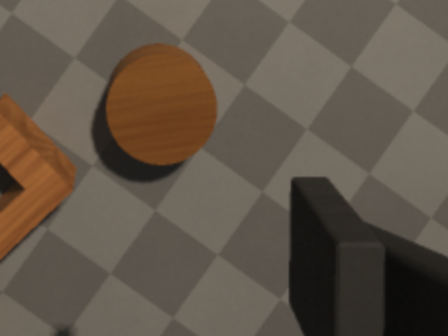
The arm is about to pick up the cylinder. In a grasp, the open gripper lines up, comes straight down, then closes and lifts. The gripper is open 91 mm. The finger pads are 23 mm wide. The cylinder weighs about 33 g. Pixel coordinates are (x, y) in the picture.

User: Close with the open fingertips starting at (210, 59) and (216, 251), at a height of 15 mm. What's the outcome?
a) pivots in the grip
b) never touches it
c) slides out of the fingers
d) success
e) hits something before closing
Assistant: e
